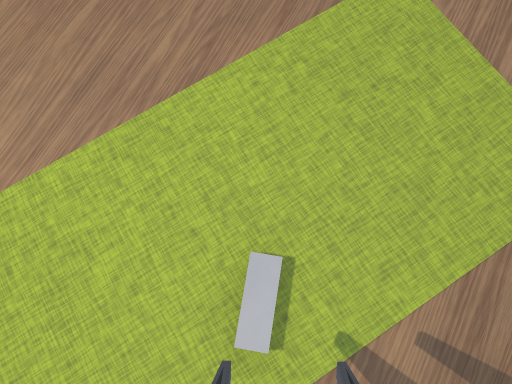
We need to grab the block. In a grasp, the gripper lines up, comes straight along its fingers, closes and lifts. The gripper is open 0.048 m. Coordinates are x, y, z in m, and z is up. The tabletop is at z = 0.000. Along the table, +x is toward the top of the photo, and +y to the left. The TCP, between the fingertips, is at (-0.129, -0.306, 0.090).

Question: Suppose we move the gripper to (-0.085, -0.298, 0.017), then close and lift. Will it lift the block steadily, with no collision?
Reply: No.

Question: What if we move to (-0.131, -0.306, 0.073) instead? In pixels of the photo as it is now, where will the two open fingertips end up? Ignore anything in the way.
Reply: (233, 364) and (329, 365)

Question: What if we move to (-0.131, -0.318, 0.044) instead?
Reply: (258, 353) and (341, 354)

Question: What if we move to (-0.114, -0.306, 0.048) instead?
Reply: (237, 323) and (320, 323)

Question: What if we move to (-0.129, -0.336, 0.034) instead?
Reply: (288, 346) and (367, 347)
